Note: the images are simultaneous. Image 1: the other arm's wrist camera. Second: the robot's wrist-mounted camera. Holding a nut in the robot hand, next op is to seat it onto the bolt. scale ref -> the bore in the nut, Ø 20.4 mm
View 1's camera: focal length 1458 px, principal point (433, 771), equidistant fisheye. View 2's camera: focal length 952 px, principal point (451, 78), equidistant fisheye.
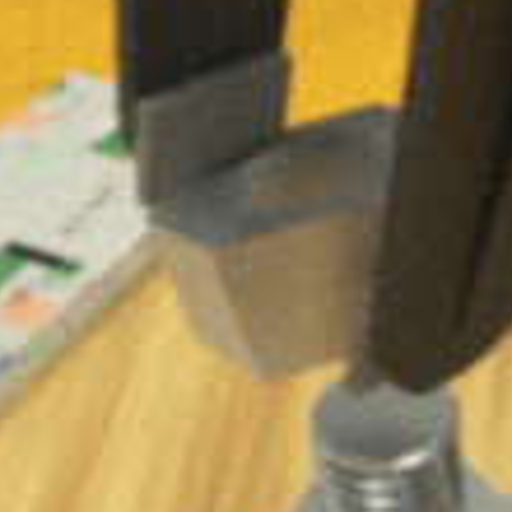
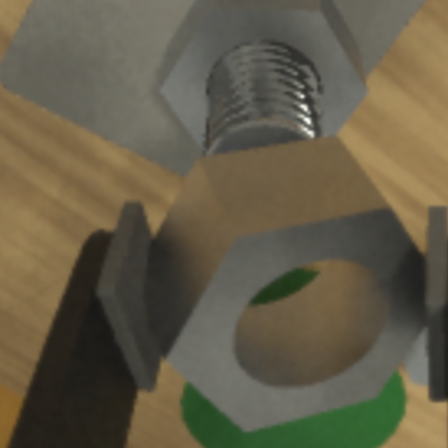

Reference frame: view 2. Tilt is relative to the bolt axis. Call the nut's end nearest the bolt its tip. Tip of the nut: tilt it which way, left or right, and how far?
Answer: 17° to the right
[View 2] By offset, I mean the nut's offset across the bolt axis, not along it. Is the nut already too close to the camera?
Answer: Yes
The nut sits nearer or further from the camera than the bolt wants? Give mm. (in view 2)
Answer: Nearer, 3.3 mm.
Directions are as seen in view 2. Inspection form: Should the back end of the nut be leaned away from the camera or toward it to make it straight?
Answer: The back end should be leaned 2° away from the camera.
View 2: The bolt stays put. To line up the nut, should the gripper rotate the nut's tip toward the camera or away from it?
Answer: Rotate the tip 2° toward the camera.
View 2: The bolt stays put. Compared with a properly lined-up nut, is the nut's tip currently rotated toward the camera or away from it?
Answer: The tip is rotated 2° away from the camera.
